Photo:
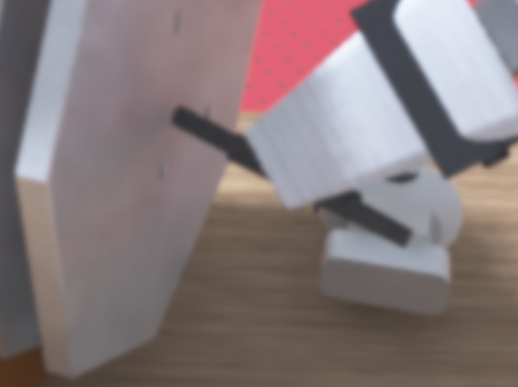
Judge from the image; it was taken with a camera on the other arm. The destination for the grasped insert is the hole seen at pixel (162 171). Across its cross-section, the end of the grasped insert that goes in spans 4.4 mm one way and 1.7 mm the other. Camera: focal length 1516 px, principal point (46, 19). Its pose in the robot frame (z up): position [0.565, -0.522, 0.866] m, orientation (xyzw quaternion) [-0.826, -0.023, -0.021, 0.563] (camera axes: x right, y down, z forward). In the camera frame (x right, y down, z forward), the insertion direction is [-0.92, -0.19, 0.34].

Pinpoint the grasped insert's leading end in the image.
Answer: (174, 115)
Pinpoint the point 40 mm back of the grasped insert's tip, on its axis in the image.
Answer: (364, 215)
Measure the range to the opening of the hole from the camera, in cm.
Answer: 28.9 cm
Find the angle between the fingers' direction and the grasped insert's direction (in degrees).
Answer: 56 degrees
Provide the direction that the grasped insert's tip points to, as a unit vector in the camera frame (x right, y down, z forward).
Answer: [-0.80, -0.42, 0.44]
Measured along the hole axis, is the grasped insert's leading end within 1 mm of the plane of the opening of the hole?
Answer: yes
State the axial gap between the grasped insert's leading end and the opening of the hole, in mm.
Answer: 0.6 mm
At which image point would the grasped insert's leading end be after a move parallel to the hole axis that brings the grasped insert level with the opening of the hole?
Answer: (171, 114)
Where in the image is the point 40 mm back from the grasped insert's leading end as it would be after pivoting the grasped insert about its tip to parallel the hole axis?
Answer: (387, 163)
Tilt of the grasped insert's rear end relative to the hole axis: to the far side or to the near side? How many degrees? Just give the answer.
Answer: near side, 6 degrees
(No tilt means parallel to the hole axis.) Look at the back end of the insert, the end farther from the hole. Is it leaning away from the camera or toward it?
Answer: Toward it
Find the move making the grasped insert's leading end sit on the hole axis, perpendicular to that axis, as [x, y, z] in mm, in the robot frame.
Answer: [-0.9, -2.2, -11.0]
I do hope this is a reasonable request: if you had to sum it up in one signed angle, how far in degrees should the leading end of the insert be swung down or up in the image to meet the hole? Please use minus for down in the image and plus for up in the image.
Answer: -14°
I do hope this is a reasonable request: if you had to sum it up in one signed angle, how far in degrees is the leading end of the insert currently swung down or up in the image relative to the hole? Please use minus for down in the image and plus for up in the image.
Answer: +14°
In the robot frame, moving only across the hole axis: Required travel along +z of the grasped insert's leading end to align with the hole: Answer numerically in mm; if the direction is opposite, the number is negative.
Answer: -11.0
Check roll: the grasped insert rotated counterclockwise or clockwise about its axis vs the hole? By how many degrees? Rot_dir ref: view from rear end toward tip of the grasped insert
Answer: Hard to tell from this view: probably between 38 degrees clockwise and 17 degrees counterclockwise. I'd look again from closer, or from another side.
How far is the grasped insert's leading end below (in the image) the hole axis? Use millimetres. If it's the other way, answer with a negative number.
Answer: -10.8
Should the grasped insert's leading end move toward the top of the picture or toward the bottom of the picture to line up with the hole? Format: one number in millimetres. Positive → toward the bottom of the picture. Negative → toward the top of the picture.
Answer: 10.8
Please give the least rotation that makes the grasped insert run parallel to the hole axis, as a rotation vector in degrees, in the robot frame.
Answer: [-4, -10, 11]
